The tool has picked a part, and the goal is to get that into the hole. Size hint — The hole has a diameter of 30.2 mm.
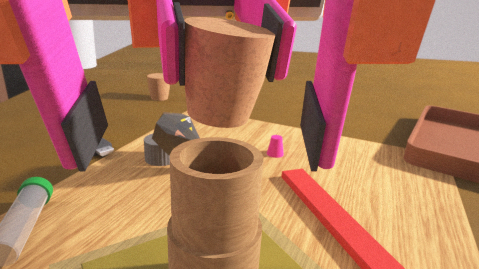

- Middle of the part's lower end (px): (218, 114)
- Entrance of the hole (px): (217, 155)
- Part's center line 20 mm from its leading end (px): (225, 64)
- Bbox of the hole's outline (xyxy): [179, 140, 253, 173]
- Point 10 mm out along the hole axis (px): (217, 133)
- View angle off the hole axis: 63.5°
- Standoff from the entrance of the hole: 18 mm
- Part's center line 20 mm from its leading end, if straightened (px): (219, 62)
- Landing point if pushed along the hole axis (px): (217, 155)
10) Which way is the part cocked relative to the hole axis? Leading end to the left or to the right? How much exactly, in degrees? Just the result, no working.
5.9° left
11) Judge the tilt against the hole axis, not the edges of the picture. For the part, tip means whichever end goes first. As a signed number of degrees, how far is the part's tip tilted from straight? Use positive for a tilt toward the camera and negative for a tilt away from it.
-3.4°
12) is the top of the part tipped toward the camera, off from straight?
yes
